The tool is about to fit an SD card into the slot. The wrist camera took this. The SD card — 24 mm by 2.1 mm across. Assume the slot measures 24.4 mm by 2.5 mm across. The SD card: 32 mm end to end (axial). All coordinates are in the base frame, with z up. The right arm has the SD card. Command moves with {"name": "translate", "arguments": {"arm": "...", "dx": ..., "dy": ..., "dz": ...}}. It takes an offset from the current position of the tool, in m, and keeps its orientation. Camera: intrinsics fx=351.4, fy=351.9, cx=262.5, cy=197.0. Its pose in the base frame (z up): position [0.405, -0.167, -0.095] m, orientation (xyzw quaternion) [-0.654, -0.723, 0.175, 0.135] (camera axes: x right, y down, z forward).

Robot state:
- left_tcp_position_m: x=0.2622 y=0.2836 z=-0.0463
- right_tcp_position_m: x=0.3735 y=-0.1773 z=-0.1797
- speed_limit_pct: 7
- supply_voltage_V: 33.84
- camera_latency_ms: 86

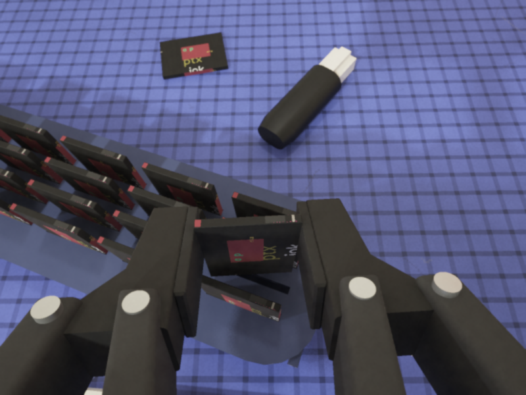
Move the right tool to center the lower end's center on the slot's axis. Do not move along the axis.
{"name": "translate", "arguments": {"arm": "right", "dx": 0.0000, "dy": 0.0000, "dz": 0.0000}}
